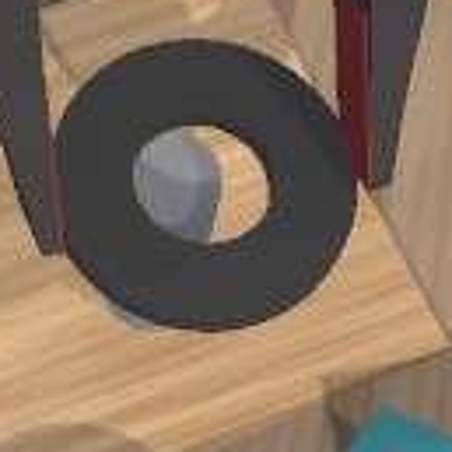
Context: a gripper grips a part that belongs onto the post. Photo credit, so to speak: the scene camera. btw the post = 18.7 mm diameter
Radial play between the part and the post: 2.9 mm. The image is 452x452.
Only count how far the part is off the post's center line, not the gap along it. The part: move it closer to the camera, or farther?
Farther

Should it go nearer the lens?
No

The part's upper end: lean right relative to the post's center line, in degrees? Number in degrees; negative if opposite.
4

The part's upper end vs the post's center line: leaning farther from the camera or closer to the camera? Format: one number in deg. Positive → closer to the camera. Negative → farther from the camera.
2

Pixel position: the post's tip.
x=171, y=178

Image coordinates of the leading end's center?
x=199, y=189

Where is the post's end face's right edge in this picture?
x=222, y=187

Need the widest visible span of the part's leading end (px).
308 px

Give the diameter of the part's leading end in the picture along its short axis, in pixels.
277 px

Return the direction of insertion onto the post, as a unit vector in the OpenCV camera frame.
[0.02, 0.38, 0.93]

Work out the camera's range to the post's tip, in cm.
45.4 cm

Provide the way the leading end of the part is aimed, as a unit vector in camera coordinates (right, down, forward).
[-0.05, 0.33, 0.94]

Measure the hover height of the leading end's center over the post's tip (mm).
11.1 mm

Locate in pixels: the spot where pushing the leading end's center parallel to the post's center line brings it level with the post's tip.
x=193, y=217
